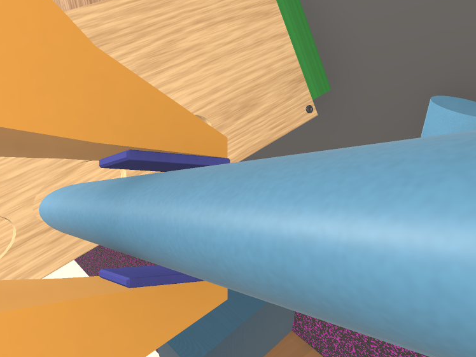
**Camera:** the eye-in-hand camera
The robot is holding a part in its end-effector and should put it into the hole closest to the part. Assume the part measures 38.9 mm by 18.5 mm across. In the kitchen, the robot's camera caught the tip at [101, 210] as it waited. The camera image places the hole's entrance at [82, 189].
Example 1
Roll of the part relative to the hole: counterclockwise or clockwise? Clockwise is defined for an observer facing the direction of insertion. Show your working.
Across its tip, its midline runs from [101, 238] to [102, 182]
Matched to the hole, that would run from [114, 234] to [88, 185]
So it's rolled about 29° clockwise
=> Clockwise
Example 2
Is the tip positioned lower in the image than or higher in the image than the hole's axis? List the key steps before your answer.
Tip at [101, 210], hole at [82, 189]
Gap along the axis ≈ 30.8 mm
Pushed straight in, it lands at [76, 211]
Its miss has a component of 20.4 px down in the image
Scale that way ≈ 2.57 px/mm
Offset = 20.4 / 2.57 = 7.9 mm
=> Lower
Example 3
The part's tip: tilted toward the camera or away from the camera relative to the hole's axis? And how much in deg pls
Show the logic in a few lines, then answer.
If it were straight, the part would be seen about 18° from end-on
It's seen about 16° from end-on
Its rear end leans 18 - 16 = 2° toward the camera, so its tip points away from the camera
=> Away, 2°
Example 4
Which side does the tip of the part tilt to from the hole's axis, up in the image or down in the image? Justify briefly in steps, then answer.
Tip at [101, 210]
50 mm back along its center line: [162, 215]
If it were straight, that would be at [171, 208]
The difference has a component of 5.8 px down in the image
At about 4.33 px/mm, that's 5.8 / 4.33 = 1.3 mm
Its rear end leans asin(1.3 / 50) = 1° that way, so its tip points up in the image
=> Up
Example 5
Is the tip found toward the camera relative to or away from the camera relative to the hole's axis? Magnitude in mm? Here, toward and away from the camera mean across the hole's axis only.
Toward, 3.3 mm
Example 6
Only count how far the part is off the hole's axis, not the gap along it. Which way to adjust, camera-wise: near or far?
Far.
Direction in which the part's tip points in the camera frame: [-0.50, -0.03, 0.86]
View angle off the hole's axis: 16°
